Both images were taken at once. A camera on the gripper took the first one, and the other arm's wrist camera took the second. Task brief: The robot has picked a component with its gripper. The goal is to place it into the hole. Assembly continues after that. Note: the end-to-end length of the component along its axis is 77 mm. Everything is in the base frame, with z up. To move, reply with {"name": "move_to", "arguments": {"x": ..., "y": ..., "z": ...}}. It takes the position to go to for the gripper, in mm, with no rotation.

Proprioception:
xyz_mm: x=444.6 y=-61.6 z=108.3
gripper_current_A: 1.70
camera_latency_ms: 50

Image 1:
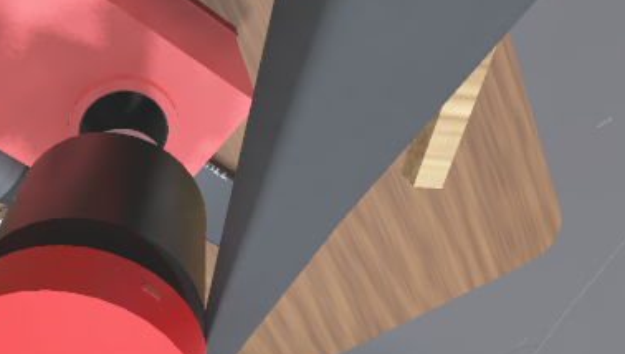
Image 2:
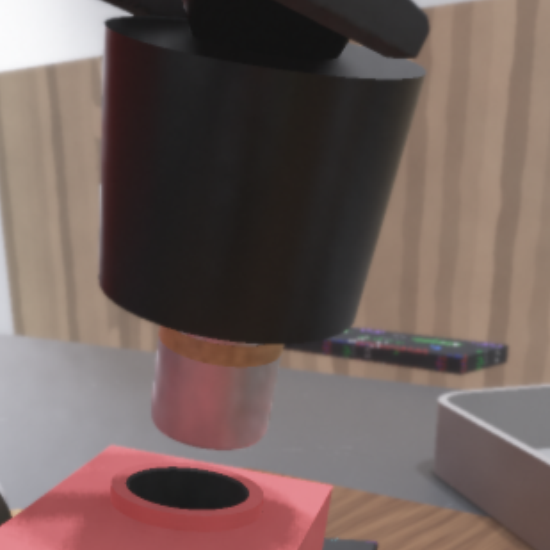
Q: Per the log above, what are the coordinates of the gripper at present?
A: x=444.6 y=-61.6 z=108.3
